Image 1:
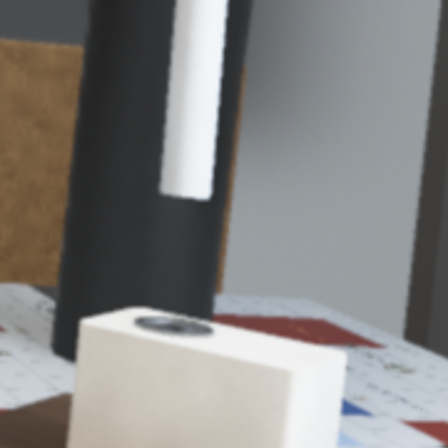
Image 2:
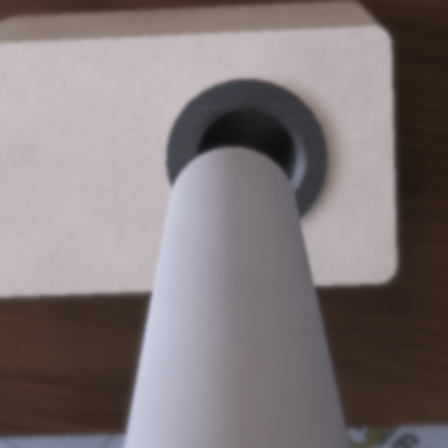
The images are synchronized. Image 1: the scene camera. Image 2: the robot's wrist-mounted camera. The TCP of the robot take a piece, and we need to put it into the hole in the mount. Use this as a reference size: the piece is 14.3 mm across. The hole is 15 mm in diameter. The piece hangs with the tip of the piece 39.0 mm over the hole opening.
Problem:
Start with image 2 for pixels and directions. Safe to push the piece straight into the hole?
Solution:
Not yet. Swing the piece's rear end 2° left, pivoting on its tip. Move the piece 0.8 mm right and 3.6 mm down in the image. Then guide it straight in.

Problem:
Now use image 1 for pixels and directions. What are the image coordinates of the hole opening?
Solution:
(173, 324)

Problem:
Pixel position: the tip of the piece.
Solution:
(184, 194)

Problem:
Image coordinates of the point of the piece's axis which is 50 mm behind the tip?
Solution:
(199, 23)

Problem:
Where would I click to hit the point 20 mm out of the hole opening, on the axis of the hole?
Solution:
(181, 257)

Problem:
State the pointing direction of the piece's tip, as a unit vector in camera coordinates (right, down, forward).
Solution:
[-0.09, 1.00, -0.01]

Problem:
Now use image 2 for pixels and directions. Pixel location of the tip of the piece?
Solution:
(232, 208)

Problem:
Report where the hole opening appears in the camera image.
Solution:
(246, 160)

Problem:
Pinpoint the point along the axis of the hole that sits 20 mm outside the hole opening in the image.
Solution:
(243, 195)

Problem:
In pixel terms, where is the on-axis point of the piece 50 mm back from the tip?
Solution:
(236, 430)

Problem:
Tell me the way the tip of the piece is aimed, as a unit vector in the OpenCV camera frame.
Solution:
[0.00, -0.20, 0.98]

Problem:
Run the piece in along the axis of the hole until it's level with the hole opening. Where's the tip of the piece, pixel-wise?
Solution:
(241, 136)

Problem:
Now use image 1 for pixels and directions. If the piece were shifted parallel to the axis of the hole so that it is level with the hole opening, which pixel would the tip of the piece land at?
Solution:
(170, 326)
